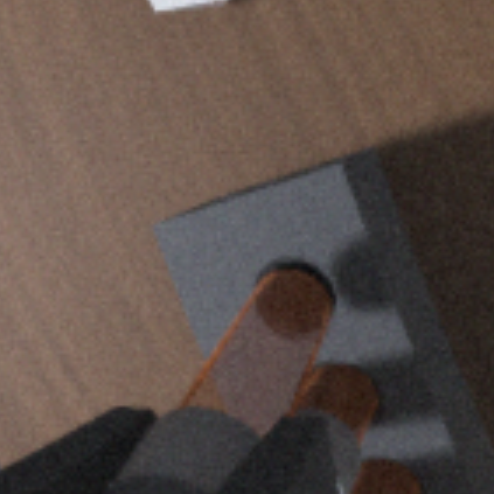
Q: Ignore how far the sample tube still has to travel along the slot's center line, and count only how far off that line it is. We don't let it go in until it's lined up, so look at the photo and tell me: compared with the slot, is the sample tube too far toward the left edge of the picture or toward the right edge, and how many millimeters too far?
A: Toward the right edge, 2.5 mm

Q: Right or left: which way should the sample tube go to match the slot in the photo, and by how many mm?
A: Left, 2.5 mm

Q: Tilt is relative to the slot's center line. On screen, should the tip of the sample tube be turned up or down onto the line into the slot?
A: down

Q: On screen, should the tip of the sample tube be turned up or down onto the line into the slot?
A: down

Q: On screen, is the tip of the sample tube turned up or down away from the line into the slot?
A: up

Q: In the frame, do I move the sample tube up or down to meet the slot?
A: down

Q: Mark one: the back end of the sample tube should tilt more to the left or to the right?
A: left

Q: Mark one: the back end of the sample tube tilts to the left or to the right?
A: right

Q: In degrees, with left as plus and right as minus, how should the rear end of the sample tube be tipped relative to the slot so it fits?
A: +4.0°
